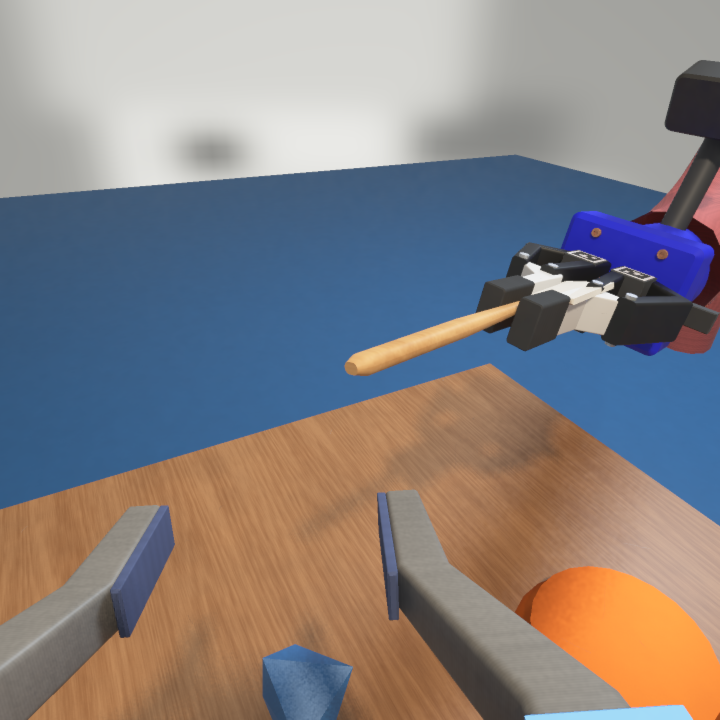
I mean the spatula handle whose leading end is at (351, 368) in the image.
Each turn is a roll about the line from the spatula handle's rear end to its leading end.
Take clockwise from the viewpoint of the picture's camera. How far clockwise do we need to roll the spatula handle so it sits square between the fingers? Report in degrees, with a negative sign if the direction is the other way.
19
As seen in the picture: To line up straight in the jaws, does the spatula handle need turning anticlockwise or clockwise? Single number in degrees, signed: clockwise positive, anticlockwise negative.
19
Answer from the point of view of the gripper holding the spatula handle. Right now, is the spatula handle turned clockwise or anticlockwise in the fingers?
Clockwise
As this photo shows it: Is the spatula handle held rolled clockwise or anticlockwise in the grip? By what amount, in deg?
19° anticlockwise
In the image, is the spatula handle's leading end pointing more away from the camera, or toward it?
Toward
